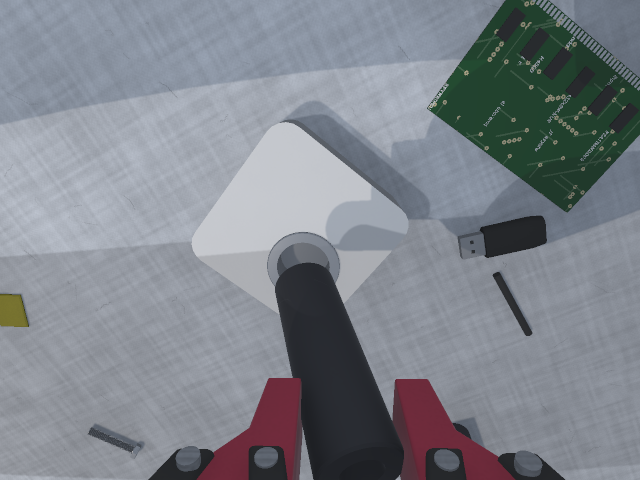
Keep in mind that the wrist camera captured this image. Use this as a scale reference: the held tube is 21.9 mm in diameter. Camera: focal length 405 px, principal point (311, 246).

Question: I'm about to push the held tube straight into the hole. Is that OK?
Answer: Not yet. Tilt the held tube's back end 15 deg to the left and 11 deg nearer to the camera, pivoting on its tip. Shift the held tube 1 mm to the left and 10 mm further from the camera. Then slide it straight in.
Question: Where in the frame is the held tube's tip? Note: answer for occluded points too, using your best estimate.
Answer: (304, 287)
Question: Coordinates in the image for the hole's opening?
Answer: (303, 267)
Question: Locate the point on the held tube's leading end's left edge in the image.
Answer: (275, 288)
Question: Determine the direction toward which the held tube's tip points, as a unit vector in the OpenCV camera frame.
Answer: [-0.20, -0.52, 0.83]
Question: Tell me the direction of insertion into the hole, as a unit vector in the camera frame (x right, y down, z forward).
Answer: [0.03, -0.34, 0.94]
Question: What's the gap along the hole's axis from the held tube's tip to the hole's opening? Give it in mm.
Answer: 41 mm
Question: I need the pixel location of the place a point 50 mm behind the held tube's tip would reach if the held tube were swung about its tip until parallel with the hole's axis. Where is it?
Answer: (294, 373)
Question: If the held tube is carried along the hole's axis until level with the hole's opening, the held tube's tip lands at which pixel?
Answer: (308, 249)
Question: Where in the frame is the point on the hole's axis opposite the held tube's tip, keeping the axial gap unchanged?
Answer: (297, 309)
